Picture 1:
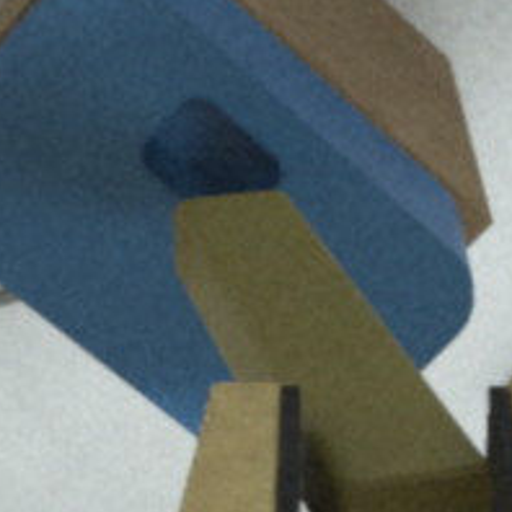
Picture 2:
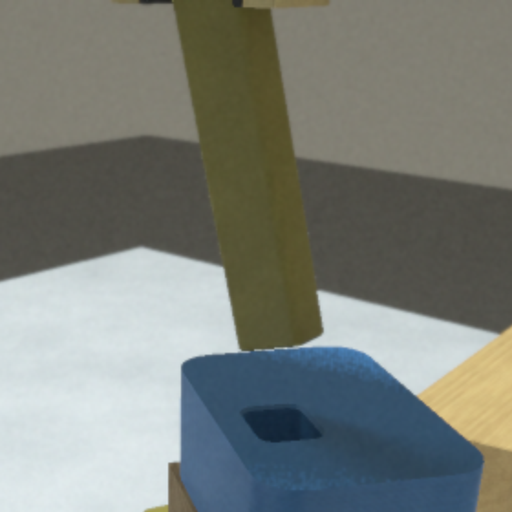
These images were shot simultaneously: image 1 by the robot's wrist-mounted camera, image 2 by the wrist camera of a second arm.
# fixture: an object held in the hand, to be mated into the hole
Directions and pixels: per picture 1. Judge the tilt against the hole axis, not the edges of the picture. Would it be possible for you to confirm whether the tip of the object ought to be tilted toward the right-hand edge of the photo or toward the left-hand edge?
It ought to be tilted toward the right-hand edge.
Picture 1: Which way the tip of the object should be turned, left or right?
It should be turned to the right.
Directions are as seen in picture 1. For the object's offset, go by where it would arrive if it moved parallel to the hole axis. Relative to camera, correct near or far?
Near
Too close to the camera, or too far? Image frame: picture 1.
Too far.
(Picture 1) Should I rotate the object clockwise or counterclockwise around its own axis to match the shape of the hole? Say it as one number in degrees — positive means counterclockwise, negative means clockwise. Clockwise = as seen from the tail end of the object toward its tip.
-42
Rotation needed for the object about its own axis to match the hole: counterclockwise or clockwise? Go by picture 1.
Clockwise
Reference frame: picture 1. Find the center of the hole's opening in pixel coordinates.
(211, 165)
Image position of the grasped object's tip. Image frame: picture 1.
(231, 233)
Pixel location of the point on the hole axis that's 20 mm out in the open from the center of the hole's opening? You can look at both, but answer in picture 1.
(203, 216)
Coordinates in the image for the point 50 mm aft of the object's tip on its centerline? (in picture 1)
(342, 406)
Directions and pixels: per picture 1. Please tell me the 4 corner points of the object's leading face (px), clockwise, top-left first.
(176, 202), (284, 192), (284, 263), (179, 275)
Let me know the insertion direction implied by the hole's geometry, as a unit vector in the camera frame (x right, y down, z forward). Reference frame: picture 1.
[0.00, -0.45, 0.89]
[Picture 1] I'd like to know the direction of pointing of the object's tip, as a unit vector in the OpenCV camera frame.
[-0.28, -0.45, 0.85]
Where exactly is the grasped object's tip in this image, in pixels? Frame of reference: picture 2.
(281, 343)
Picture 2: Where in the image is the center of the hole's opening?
(281, 422)
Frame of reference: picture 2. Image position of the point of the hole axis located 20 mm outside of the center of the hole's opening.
(287, 328)
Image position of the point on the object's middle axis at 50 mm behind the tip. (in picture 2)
(235, 82)
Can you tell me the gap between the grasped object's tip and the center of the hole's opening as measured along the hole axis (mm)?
15 mm
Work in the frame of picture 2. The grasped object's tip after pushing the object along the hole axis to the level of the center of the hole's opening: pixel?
(277, 412)
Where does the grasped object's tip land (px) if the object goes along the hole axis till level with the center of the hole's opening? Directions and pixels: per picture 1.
(236, 194)
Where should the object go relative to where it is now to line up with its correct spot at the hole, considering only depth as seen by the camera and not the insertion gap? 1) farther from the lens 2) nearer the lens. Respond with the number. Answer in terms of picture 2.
2
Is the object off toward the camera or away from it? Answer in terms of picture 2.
away
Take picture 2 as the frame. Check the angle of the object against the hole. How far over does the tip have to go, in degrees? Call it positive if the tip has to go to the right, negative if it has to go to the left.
-13°
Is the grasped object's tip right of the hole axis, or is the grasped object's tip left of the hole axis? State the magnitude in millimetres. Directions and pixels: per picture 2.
Left, 1 mm
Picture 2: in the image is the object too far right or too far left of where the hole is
too far left
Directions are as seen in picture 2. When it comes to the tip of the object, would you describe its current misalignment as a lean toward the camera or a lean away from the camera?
Toward
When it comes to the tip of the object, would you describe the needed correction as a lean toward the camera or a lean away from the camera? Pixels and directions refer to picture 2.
Away
